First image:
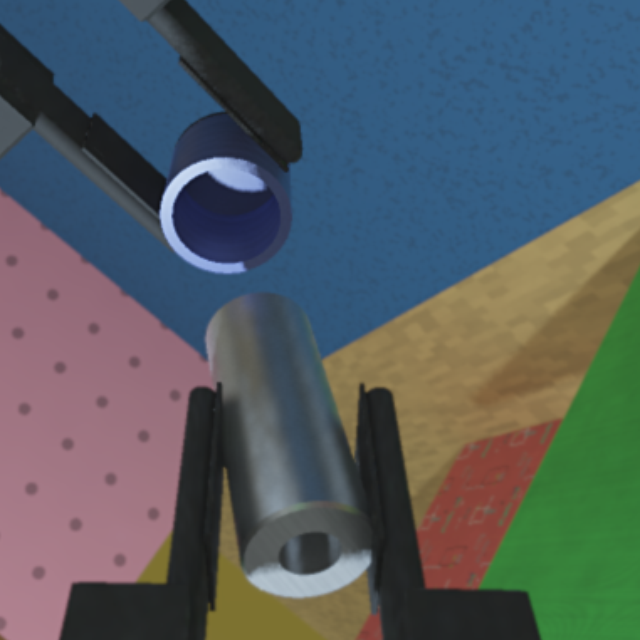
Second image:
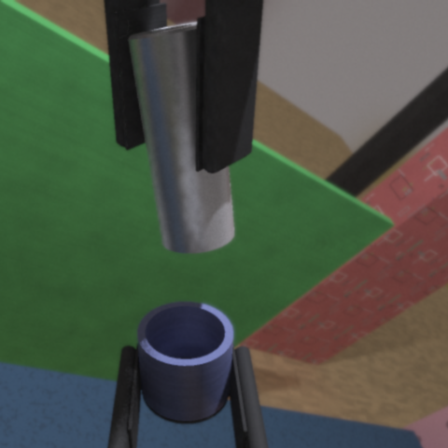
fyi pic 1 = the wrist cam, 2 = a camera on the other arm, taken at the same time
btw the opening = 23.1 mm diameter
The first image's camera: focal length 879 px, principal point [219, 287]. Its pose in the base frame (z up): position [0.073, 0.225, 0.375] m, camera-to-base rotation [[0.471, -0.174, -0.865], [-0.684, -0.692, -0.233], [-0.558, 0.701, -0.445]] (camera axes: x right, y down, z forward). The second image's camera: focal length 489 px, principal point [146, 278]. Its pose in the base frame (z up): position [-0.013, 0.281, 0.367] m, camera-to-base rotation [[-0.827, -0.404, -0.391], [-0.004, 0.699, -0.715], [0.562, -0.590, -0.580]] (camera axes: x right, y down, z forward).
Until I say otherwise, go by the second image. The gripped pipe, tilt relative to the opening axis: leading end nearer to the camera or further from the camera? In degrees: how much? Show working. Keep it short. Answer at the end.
If it were straight, the gripped pipe would be seen about 59° from end-on
It's seen about 65° from end-on
Its tail end leans 65 - 59 = 6° further from the camera, so its leading end points nearer to the camera
Answer: 6° nearer
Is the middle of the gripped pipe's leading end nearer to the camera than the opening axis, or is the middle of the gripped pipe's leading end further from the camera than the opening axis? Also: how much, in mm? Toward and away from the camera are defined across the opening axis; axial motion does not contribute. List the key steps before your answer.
The second image: leading end at [197, 236], opening at [184, 330]
The first image: leading end at [258, 336], opening at [226, 217]
Let g be the gap along the axis, d the offset away from the second image's camera, and s the offset to the right in the second image
s ≈ 3.6 mm
In the second image it looks 27.0 mm out along the axis: 0.75 g + 0.66 d - 0.01 s = 27.0
In the first image it looks 8.5 mm across the axis (right is positive): 0.71 d - 0.7 s = 8.5
Solving: g = 22.4 mm, d = 15.5 mm
Answer: 15.5 mm further
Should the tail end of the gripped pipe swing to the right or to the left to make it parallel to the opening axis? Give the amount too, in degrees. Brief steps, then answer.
Leading end at [197, 236]
50 mm back along its center line: [173, 47]
If it were straight, that would be at [200, 47]
The difference has a component of 26.5 px to the left
At about 4.3 px/mm, that's 26.5 / 4.3 = 6.2 mm
Its tail end leans asin(6.2 / 50) = 7° that way, so its leading end points to the right
Answer: 7° right
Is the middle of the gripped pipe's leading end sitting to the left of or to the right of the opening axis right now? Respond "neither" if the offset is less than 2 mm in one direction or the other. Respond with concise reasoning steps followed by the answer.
Leading end at [197, 236], opening at [184, 330]
Gap along the axis ≈ 22.3 mm
Pushed straight in, it lands at [197, 298]
Its miss has a component of 11.9 px to the right
Scale that way ≈ 3.33 px/mm
Offset = 11.9 / 3.33 = 3.6 mm
Answer: right
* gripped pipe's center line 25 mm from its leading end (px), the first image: [278, 420]
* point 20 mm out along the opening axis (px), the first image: [221, 268]
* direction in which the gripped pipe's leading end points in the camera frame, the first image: [-0.10, -0.55, 0.83]
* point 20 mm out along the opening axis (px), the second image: [184, 274]
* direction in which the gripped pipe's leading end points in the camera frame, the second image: [0.16, 0.86, 0.48]
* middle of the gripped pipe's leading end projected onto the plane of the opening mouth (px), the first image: [259, 274]
